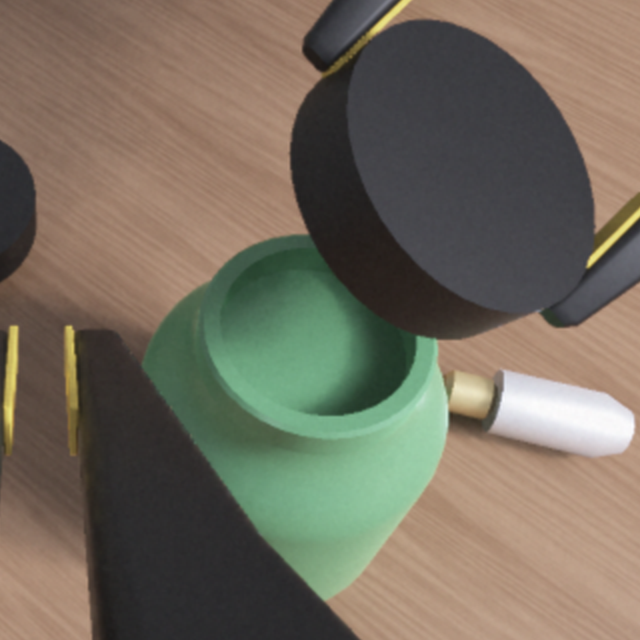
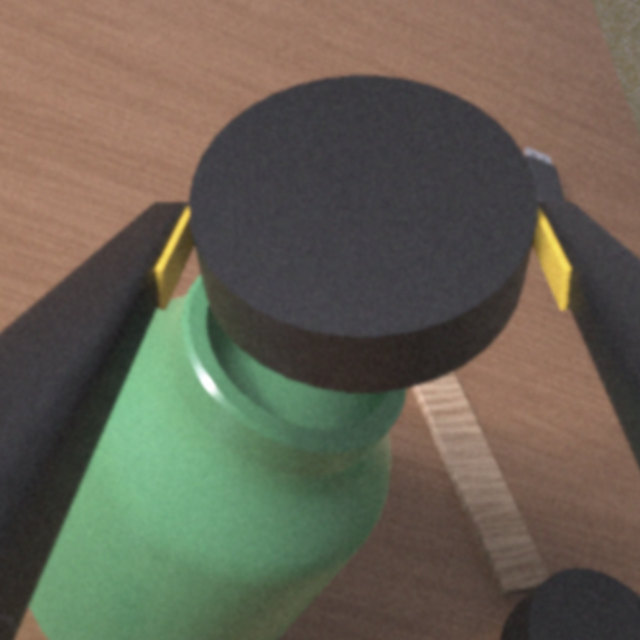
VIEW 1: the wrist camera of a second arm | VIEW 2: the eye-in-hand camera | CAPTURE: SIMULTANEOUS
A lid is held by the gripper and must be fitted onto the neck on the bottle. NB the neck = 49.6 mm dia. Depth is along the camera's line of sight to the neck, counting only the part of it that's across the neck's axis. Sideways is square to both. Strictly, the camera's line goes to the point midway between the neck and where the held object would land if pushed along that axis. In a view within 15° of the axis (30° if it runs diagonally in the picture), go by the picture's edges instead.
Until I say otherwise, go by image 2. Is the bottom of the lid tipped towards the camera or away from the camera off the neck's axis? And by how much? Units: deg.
Away, 19°

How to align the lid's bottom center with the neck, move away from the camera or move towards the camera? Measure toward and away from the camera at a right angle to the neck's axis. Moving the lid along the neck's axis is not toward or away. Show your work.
Image 2: bottom at (363, 251), neck at (301, 341)
Image 1: bottom at (412, 197), neck at (318, 328)
Let g be the gap along the axis, d the offset away from image 2's camera, and s the offset to the right in image 2
s ≈ 0.4 mm
In image 2 it looks 18.2 mm out along the axis: 0.72 g + 0.7 d = 18.2
In image 1 it looks 28.2 mm out along the axis: 0.54 g - 0.67 d + 0.51 s = 28.2
Solving: g = 36.9 mm, d = -12.0 mm
Answer: Away

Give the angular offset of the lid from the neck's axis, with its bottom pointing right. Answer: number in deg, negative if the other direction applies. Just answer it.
20

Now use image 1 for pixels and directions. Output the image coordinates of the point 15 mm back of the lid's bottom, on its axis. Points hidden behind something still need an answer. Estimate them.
(474, 162)

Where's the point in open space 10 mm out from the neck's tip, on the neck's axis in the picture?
(327, 303)

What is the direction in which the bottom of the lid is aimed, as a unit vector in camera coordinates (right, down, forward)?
[-0.41, 0.31, 0.86]

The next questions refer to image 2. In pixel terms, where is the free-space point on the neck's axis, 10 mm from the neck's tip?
(321, 310)

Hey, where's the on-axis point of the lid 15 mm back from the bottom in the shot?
(363, 192)

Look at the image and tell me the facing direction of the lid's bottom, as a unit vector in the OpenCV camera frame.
[0.00, 0.67, 0.74]

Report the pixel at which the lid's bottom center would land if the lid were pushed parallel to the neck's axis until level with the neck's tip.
(278, 379)

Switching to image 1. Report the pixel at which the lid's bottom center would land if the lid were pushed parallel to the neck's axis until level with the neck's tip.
(364, 303)
